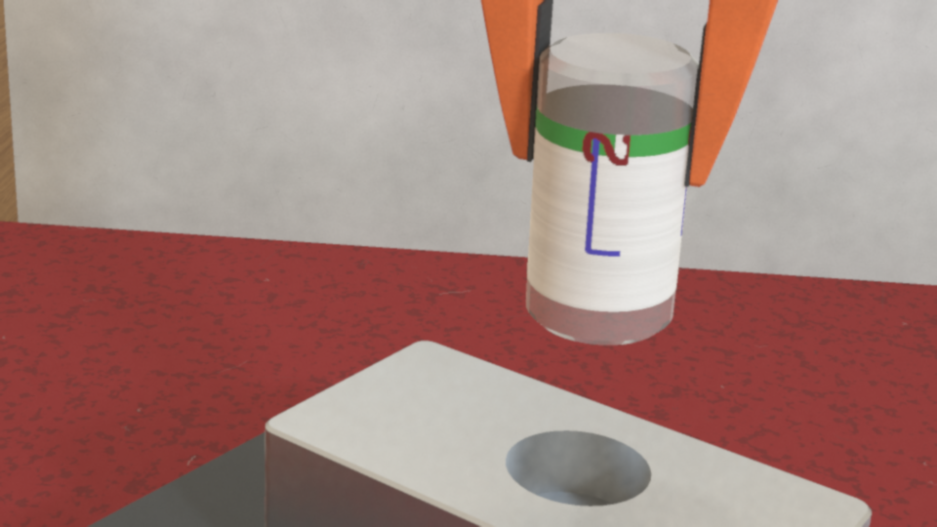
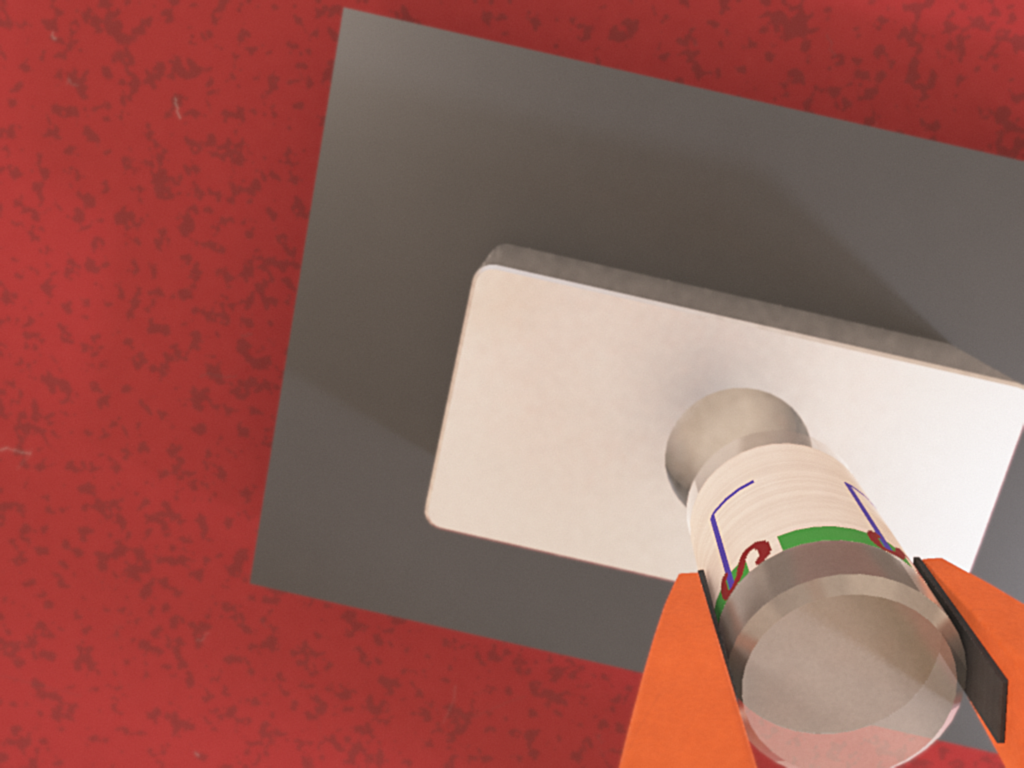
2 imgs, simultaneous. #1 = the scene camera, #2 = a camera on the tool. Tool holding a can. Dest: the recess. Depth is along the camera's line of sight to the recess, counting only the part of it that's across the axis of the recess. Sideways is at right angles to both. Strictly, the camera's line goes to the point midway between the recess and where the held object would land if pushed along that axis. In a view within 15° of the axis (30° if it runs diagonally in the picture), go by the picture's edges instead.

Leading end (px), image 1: (598, 314)
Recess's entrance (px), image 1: (578, 466)
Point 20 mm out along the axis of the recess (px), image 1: (586, 391)
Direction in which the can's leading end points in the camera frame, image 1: [-0.04, 0.90, 0.43]
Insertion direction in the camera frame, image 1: [-0.06, 0.92, 0.38]
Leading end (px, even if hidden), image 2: (770, 505)
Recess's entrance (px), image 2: (738, 458)
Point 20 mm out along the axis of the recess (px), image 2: (752, 487)
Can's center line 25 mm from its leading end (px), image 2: (795, 565)
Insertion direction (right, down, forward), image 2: [0.06, -0.24, 0.97]
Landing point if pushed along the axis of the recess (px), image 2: (739, 446)
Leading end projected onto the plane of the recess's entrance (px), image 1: (582, 461)
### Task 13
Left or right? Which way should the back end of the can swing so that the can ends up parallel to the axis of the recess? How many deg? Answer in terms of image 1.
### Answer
Right, 1 degree
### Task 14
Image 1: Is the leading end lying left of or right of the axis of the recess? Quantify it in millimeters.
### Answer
Right, 0.9 mm
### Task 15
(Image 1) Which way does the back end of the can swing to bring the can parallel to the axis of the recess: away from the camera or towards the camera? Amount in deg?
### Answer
Away, 3 degrees
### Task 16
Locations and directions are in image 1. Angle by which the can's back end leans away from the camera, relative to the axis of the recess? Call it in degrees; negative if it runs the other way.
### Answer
-3
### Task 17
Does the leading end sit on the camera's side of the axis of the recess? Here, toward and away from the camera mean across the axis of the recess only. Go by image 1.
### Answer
No
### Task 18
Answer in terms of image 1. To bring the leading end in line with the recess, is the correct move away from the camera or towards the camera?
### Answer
Towards
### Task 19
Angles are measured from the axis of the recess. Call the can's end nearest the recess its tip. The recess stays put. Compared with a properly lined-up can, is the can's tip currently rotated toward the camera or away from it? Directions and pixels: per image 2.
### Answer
The tip is rotated 3° toward the camera.
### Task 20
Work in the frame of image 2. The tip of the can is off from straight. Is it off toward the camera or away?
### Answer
toward
